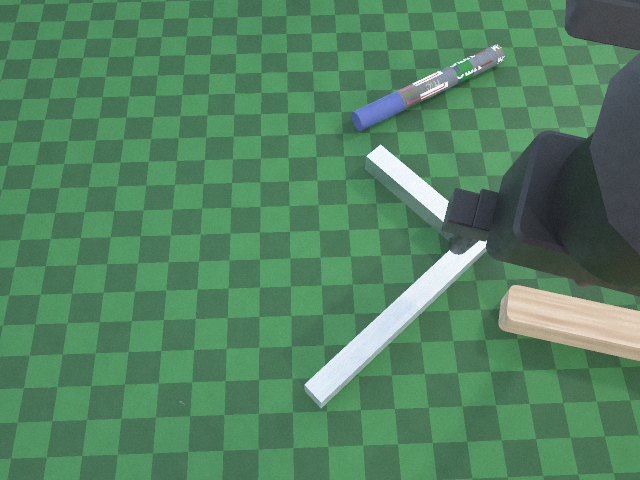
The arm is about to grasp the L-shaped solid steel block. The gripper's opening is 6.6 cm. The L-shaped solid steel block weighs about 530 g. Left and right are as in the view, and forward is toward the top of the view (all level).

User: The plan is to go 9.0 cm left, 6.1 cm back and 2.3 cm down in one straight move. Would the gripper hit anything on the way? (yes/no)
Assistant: no
